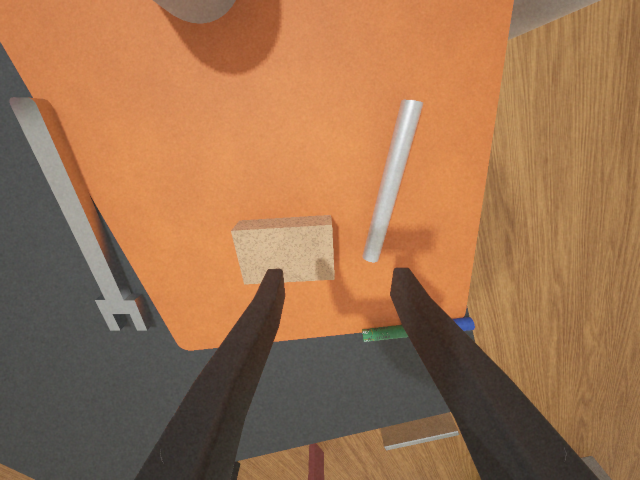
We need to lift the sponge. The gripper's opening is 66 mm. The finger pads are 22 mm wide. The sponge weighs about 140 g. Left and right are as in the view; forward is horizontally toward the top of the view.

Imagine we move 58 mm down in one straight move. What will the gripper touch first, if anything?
Nothing
